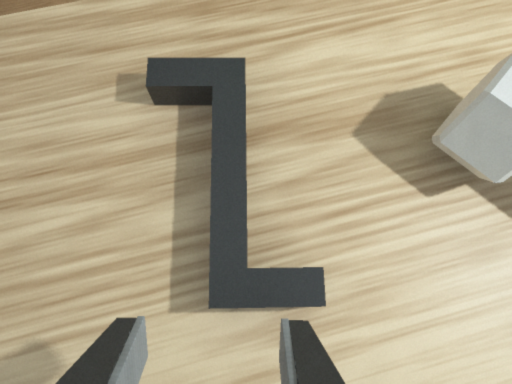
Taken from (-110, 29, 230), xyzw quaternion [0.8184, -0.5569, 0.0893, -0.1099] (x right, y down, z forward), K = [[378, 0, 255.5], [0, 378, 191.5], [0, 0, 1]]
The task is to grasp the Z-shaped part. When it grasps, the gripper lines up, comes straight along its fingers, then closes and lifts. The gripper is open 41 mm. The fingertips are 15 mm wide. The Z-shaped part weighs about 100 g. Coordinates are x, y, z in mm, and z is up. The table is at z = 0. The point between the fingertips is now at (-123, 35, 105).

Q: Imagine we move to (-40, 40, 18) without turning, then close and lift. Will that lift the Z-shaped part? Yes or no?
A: No
